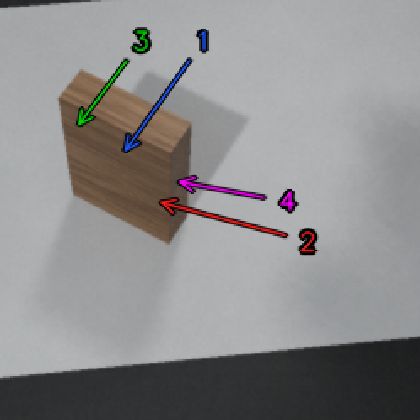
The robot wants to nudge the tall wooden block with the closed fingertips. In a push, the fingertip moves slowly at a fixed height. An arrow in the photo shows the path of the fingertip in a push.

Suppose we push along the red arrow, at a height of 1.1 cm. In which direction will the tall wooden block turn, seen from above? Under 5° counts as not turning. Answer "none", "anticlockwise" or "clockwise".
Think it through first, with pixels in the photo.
The push goes from (285, 235) to (161, 202).
In the photo, it goes mostly left.
The center of mass is at (127, 161). Projected to the push's height, it's at (128, 194).
The push's line passes through the center of mass.
Pushing left, through the center of mass, slides it with almost no turn.
Answer: none
